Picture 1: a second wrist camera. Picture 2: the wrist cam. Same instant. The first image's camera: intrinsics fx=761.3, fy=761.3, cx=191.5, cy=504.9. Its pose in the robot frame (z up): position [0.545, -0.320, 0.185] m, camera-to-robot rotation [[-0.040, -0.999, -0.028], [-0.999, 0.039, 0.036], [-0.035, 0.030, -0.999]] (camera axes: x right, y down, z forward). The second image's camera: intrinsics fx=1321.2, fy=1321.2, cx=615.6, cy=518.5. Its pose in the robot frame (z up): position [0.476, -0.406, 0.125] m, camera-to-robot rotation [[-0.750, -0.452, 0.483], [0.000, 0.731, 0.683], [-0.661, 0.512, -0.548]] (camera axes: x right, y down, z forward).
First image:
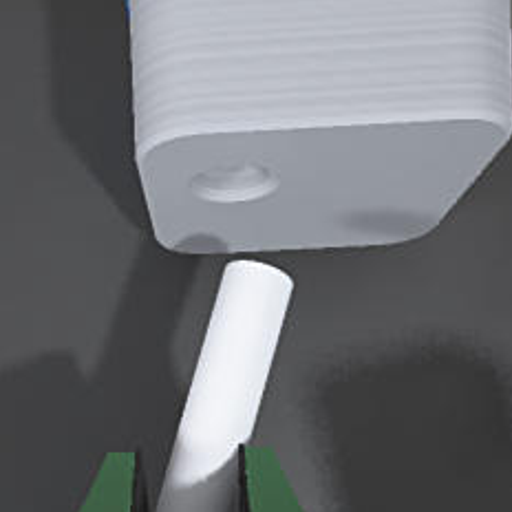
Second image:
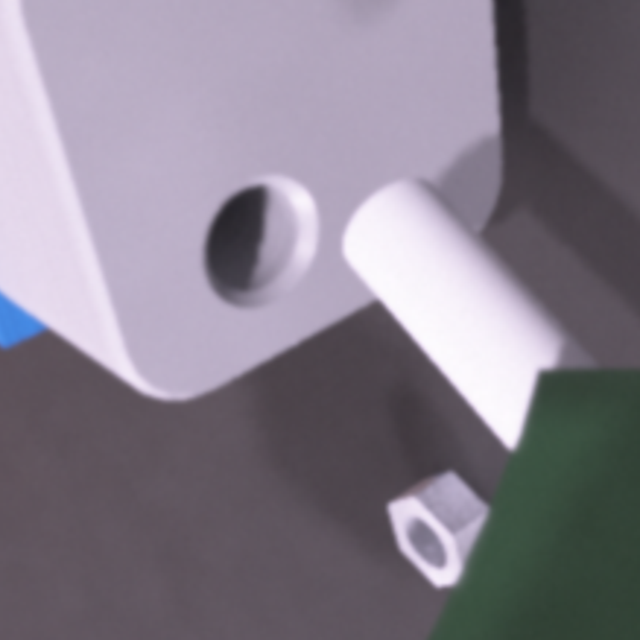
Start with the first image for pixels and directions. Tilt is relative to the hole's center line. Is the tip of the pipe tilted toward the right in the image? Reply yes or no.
yes
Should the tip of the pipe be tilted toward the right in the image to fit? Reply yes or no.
no
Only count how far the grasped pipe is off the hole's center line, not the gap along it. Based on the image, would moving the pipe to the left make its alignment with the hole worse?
No
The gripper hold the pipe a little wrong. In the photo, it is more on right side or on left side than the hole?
Right side
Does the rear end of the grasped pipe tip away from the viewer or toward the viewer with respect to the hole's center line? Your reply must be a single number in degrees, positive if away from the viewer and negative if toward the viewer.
-8.4
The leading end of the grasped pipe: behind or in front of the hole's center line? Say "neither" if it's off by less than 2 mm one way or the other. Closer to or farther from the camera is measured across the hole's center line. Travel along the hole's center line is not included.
Behind
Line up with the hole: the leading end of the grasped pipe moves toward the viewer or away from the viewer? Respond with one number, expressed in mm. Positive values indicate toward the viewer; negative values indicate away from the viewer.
9
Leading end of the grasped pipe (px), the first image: [258, 277]
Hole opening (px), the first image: [233, 184]
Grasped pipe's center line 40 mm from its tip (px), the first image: [199, 484]
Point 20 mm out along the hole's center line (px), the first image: [238, 300]
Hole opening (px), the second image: [262, 243]
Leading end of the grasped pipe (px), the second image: [392, 224]
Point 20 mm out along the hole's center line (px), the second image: [376, 307]
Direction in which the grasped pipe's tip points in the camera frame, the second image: [-0.63, -0.71, 0.31]
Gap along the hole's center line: 14 mm
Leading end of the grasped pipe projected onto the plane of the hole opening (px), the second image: [313, 183]
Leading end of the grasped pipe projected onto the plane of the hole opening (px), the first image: [256, 201]
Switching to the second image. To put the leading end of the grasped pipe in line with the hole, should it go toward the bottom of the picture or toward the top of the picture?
Down
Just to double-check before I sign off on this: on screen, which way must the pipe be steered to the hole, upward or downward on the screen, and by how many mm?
Downward, 9 mm
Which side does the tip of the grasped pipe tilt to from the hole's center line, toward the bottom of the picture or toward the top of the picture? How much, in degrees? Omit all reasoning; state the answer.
Up, 17.7°
